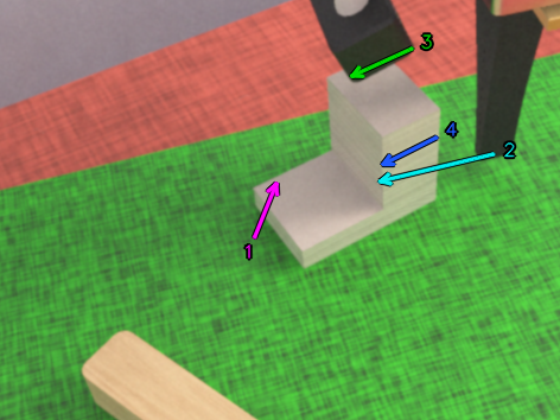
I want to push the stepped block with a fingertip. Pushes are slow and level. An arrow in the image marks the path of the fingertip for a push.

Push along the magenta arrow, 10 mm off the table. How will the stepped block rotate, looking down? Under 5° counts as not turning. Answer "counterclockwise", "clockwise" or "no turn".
clockwise

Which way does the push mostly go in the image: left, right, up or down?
up

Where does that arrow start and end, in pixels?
From (254, 237) to (276, 183)
